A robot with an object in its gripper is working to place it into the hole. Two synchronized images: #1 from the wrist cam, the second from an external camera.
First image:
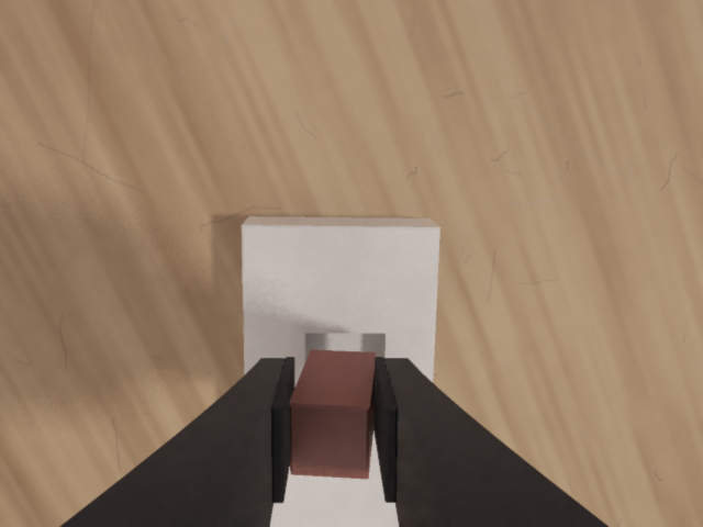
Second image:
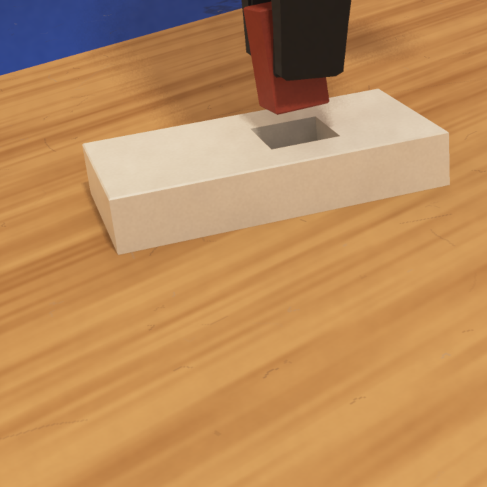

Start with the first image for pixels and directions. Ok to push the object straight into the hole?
Not yet. Tilt the object's rear end 7.0 degrees right, pivoting on its tip. Then push it straight in.
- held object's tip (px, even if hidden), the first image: (343, 380)
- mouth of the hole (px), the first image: (344, 371)
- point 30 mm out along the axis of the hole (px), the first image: (348, 431)
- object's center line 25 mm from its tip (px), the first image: (330, 438)
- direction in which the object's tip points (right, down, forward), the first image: [0.09, -0.25, 0.96]
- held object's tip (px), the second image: (294, 105)
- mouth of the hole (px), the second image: (294, 132)
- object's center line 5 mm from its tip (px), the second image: (291, 86)
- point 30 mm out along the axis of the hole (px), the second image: (285, 20)
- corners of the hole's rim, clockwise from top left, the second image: (250, 128), (315, 116), (340, 136), (271, 149)
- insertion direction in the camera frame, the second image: [0.10, 0.90, 0.42]
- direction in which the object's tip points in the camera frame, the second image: [0.17, 0.93, 0.32]
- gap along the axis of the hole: 7.3 mm
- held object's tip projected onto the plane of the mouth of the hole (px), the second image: (296, 131)
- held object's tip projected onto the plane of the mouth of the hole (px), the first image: (342, 368)
